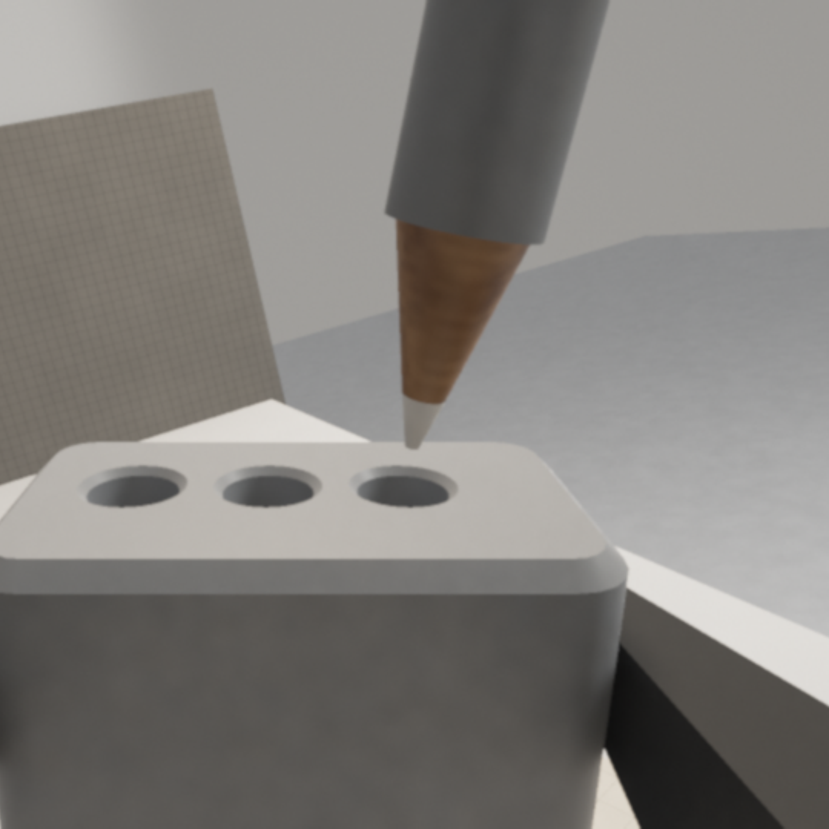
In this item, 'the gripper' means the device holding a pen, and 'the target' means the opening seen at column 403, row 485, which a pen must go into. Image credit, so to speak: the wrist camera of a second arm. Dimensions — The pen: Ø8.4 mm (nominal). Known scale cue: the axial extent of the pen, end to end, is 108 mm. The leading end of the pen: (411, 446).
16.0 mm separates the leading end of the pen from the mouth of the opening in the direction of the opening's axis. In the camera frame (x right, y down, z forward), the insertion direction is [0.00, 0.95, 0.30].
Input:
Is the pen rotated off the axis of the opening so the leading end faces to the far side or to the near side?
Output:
Far side
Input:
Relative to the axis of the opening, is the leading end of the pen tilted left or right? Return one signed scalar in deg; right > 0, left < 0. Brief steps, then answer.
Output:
Leading end at (411, 446)
20 mm back along its center line: (498, 75)
If it were straight, that would be at (429, 71)
The difference has a component of 69.0 px right
At about 20.6 px/mm, that's 69.0 / 20.6 = 3.3 mm
Its rear end leans asin(3.3 / 20) = 9° that way, so its leading end points left
=> -9
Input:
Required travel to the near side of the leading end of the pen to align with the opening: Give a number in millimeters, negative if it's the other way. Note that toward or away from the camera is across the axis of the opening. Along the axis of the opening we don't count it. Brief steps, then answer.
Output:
Leading end at (411, 446), opening at (403, 485)
Gap along the axis ≈ 16.0 mm
Pushed straight in, it lands at (400, 683)
Its miss has a component of 187.3 px to the near side
Scale that way ≈ 5.71 px/mm
Offset = 187.3 / 5.71 = 32.8 mm
=> -32.8
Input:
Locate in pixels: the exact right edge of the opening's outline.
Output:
(449, 487)
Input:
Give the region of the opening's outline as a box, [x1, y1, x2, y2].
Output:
[357, 468, 449, 503]
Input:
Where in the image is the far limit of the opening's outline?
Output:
(404, 468)
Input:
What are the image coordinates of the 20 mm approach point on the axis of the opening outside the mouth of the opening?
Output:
(411, 290)
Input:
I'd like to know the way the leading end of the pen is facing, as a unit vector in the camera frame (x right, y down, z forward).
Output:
[-0.16, 0.92, 0.35]
